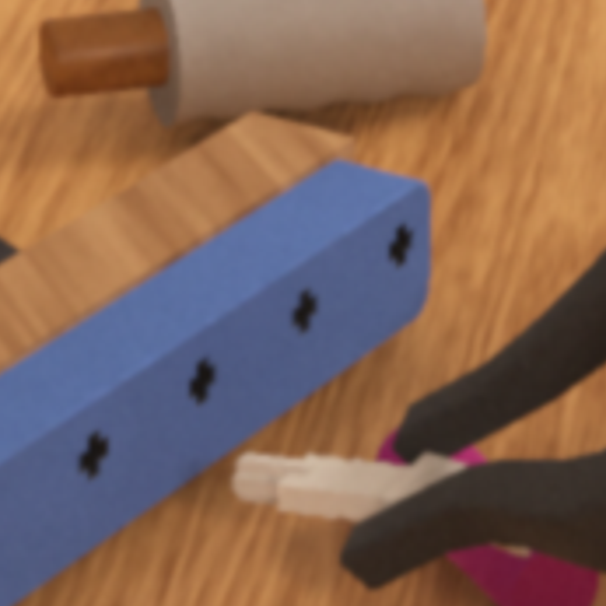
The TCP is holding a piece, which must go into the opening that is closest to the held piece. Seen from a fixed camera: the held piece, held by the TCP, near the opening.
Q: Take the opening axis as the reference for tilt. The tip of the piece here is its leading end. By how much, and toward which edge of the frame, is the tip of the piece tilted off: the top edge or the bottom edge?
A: 9° toward the bottom edge

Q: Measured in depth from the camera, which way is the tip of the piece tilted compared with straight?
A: Toward the camera

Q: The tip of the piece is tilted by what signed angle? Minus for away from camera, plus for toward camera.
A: +5°

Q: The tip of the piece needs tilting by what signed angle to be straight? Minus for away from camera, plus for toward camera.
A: -5°

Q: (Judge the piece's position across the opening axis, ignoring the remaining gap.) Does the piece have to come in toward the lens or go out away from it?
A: in

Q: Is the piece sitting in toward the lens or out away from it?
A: out

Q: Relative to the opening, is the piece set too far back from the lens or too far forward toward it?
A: Too far back from the lens, 2.0 mm.

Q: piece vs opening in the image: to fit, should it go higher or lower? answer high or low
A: low
